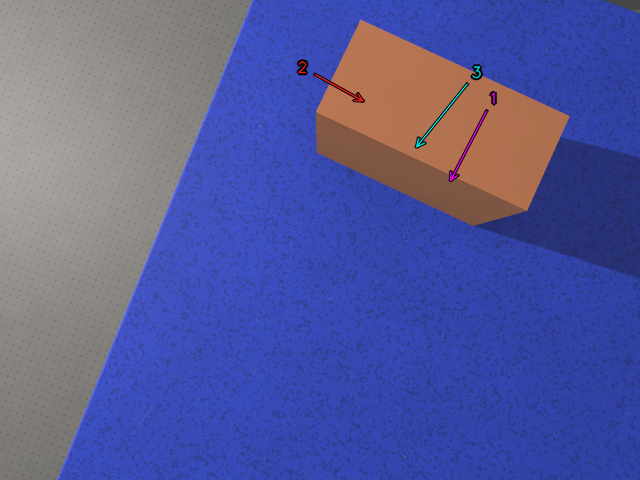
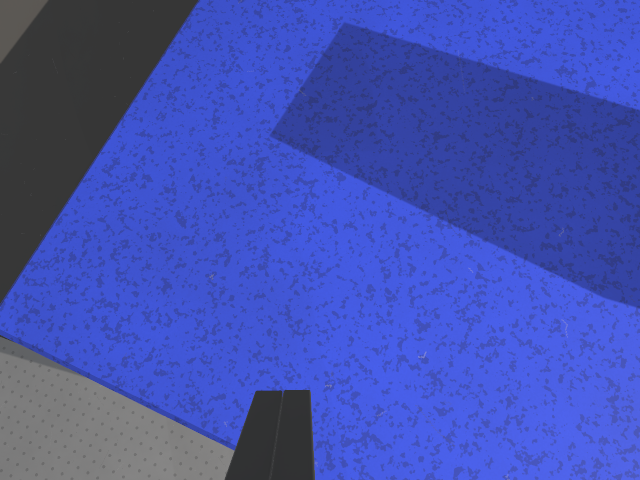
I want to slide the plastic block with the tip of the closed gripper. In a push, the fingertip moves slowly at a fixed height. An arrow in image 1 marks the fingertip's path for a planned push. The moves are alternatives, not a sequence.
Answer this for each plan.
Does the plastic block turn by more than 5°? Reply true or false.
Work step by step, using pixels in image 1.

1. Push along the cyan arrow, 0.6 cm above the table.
Center of mass: (424, 137)
Path: (467, 83) to (416, 146)
The line of the push goes through the center of mass.
That leaves almost no lever to turn it.
Answer: false

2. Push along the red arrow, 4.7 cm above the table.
Center of mass: (424, 137)
Path: (314, 74) to (362, 100)
Looking along the push, its line passes 0.2 cm left of the center of mass.
That leaves almost no lever to turn it.
Answer: false
